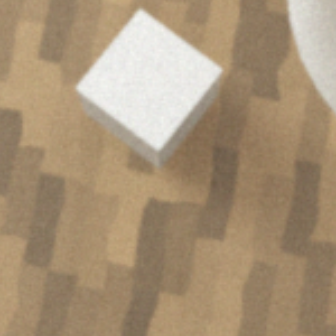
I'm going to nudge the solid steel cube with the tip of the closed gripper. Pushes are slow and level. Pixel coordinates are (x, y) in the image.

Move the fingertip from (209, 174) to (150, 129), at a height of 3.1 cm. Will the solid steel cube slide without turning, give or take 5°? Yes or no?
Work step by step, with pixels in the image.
In the image, it goes mostly left.
The center of mass is at (150, 92). Projected to the push's height, it's at (149, 86).
The push's line passes below the center of mass.
Pushing left, below the center of mass, turns it clockwise.
Answer: No
